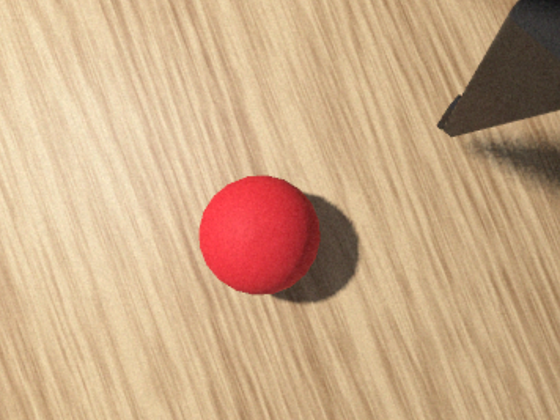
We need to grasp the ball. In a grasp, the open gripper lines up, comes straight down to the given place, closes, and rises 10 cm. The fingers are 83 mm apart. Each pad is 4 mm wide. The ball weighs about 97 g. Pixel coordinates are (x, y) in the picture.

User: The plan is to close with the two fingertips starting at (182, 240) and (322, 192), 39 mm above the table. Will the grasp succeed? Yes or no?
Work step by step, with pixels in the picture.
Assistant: Way in: clear.
The fingers overlap it by 27 mm from their tips.
Width at the pads: 62 mm
Once gripped, the pads press on it about 20° from head-on.
Weight: about 97 g
Center of mass: (260, 234), 11 mm horizontally from the middle of where it's gripped
The pads can hold that.
Answer: Yes
